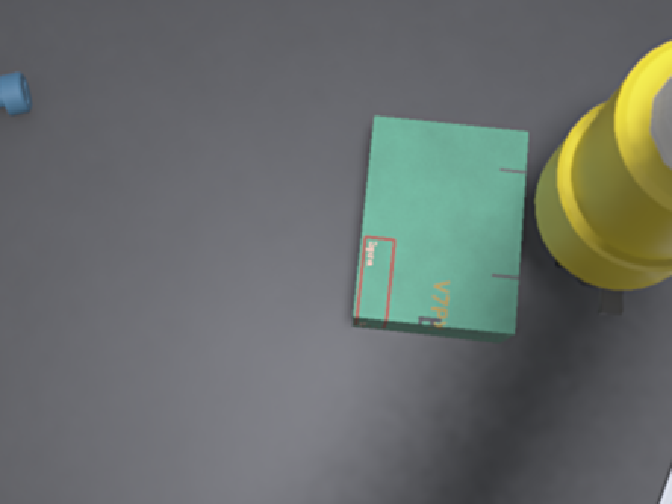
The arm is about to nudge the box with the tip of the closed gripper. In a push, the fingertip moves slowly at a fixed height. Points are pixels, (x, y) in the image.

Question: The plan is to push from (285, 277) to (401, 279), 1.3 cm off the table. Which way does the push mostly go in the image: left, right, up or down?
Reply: right

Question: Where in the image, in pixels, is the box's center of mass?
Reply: (438, 231)

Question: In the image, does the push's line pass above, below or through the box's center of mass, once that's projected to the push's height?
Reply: Below it

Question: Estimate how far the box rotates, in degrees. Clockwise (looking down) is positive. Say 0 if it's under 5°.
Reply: -9
